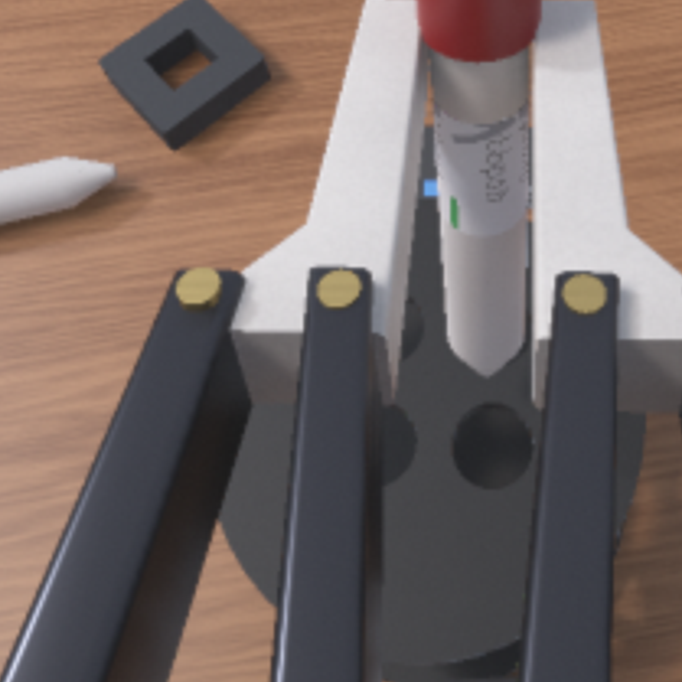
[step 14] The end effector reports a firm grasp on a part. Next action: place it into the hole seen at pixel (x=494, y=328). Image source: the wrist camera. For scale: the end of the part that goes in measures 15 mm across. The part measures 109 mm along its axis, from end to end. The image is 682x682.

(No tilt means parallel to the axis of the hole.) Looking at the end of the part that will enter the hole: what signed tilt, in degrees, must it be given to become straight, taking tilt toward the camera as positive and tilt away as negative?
-11°

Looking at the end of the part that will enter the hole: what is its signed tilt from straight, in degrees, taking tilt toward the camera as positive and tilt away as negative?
11°

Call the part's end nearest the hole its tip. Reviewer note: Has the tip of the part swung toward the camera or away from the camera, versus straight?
The tip has swung 11° toward the camera.

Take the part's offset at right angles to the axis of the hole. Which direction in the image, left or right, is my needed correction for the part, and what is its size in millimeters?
Right, 2.6 mm

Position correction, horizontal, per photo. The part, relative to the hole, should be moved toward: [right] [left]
Right

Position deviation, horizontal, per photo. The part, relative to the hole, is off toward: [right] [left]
Left

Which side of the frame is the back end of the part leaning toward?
Right

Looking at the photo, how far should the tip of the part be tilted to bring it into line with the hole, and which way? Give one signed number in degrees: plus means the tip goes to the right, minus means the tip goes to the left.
3°

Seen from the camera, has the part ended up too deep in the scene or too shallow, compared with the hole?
Too shallow
